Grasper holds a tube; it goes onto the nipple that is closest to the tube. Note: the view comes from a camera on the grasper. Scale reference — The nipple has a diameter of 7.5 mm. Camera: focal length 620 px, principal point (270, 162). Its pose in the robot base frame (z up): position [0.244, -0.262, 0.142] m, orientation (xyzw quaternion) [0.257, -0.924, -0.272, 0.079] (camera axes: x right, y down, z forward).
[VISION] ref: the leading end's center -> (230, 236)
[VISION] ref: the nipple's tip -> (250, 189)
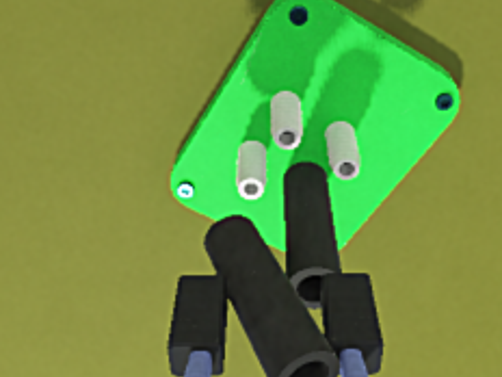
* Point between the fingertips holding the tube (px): (274, 288)
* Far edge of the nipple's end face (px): (250, 199)
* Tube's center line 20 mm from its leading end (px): (263, 296)
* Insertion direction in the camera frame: [-0.01, -0.54, 0.84]
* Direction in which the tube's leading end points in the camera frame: [-0.37, -0.48, 0.79]
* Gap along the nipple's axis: 15.0 mm
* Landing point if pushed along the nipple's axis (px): (233, 196)
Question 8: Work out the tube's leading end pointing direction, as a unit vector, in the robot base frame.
[0.30, 0.21, -0.93]
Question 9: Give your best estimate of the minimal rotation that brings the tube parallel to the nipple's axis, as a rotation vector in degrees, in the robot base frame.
[-12, 17, 0]
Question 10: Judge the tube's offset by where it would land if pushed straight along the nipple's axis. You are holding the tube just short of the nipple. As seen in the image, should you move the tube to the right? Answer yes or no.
Yes
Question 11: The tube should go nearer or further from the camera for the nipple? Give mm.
Nearer, 2.4 mm.
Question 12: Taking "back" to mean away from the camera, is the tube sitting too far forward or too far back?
too far back
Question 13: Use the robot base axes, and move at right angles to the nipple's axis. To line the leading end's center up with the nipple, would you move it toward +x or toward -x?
-x
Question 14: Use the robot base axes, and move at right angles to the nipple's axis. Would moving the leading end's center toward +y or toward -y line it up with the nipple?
-y
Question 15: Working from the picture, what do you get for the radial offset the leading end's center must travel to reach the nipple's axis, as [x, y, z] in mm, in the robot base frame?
[-2.6, -4.1, 0.0]
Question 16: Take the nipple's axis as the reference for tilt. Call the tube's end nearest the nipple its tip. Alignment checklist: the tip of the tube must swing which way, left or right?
right
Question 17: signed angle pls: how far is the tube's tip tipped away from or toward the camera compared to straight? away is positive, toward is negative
+3°
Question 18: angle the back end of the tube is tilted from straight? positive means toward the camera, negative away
+3°
